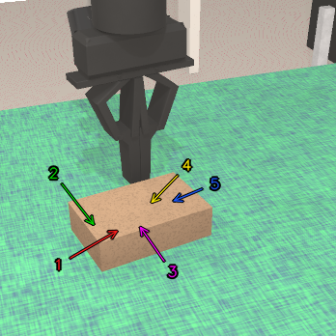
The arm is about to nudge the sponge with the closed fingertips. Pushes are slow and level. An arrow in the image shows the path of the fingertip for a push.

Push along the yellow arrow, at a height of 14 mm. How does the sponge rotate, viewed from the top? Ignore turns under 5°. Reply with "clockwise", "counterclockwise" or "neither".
clockwise
